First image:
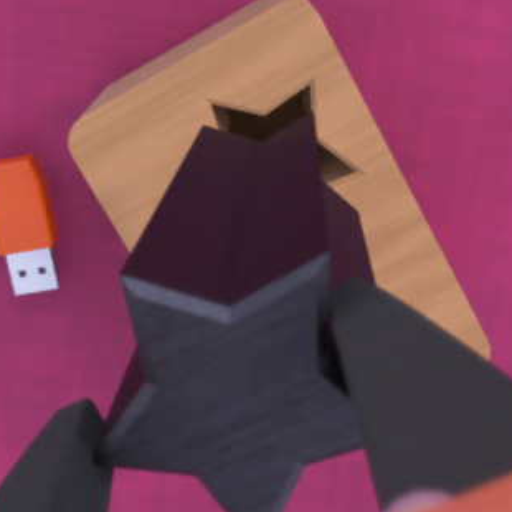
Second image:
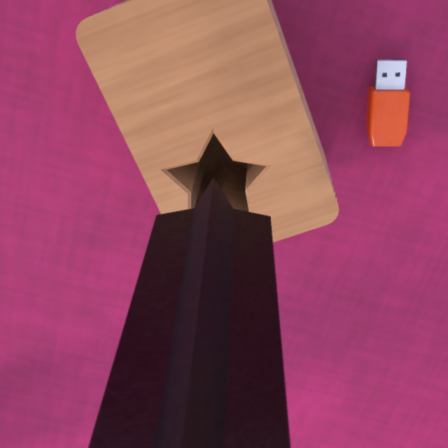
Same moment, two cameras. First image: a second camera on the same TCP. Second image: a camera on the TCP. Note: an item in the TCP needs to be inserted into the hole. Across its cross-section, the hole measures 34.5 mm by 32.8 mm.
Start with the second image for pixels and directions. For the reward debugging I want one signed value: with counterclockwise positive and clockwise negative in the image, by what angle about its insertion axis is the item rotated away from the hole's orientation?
-4°
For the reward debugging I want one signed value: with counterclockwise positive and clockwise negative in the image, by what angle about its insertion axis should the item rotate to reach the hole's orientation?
4°
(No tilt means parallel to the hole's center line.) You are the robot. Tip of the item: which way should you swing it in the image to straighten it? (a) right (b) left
a
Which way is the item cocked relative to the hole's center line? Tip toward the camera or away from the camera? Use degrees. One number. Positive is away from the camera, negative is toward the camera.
-1
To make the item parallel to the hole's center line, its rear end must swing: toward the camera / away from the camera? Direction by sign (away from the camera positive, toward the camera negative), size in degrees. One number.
-1
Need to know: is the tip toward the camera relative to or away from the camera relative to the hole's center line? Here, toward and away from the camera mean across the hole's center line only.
Away
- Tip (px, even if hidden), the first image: (267, 192)
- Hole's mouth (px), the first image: (272, 162)
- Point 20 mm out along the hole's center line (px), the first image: (274, 181)
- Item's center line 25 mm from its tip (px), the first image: (263, 219)
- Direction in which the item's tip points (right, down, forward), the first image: [0.06, -0.30, 0.95]
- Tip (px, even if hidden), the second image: (214, 229)
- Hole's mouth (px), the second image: (217, 184)
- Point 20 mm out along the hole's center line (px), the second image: (212, 207)
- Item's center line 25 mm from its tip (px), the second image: (209, 275)
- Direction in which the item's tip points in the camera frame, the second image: [-0.05, -0.44, 0.90]
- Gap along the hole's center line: 34 mm
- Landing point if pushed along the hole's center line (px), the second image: (222, 186)
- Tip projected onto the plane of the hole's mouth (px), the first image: (264, 159)
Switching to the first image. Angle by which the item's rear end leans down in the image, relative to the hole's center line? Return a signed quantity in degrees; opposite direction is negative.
-1
